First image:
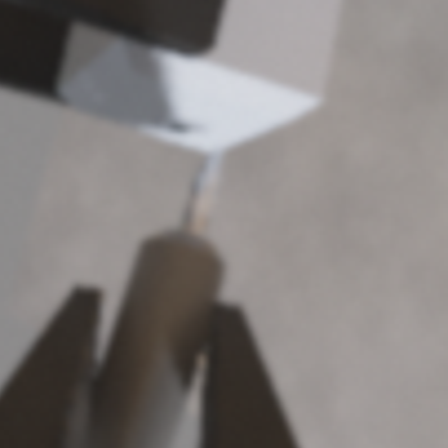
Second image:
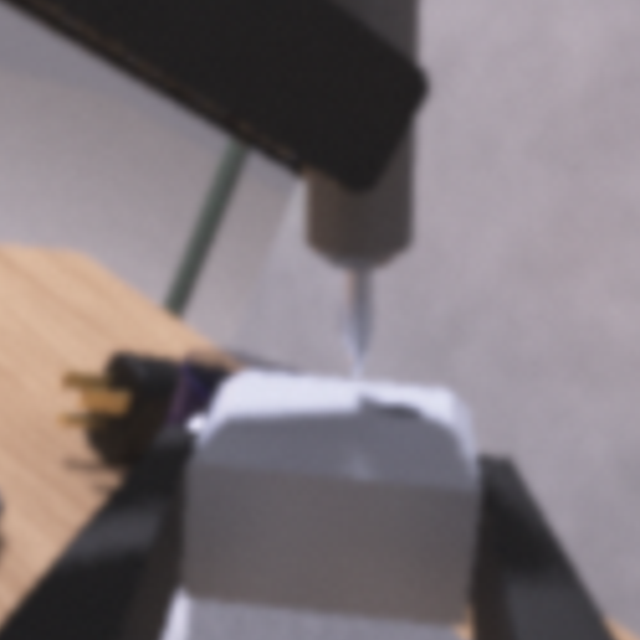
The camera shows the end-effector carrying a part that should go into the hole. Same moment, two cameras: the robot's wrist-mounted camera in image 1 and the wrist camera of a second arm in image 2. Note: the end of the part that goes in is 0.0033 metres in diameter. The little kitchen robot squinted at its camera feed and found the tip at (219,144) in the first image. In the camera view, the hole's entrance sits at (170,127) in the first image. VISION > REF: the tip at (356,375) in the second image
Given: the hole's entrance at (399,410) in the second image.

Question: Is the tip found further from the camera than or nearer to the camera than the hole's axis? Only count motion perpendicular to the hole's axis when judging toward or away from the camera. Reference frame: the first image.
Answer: nearer
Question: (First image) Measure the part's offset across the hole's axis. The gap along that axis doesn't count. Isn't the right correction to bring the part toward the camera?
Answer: No
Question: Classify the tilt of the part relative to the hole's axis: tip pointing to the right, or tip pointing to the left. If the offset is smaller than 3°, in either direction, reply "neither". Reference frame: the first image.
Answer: right
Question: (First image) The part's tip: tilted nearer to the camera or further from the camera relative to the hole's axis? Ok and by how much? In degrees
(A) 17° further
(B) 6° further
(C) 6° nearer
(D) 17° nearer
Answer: B
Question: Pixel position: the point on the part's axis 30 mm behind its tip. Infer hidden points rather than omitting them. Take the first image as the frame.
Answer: (143,383)
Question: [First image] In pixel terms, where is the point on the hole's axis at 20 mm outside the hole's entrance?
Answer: (136,286)
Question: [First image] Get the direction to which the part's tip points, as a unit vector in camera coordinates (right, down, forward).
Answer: [0.31, -0.91, 0.28]
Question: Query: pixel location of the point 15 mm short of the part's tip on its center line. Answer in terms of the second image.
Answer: (358,235)
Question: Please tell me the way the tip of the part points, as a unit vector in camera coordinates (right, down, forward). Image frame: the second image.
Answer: [0.00, 0.92, 0.38]
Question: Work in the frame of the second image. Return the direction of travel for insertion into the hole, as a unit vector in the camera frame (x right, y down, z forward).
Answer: [-0.08, 0.96, 0.27]
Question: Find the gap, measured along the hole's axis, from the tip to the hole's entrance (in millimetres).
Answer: 2 mm
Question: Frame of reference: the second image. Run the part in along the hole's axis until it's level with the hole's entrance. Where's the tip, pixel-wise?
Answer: (355,390)
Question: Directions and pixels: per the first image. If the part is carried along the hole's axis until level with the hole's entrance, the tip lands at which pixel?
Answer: (221,132)
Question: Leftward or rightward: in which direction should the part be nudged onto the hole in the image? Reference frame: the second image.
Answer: Rightward
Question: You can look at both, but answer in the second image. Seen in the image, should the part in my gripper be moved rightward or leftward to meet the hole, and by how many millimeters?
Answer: Rightward, 5 mm
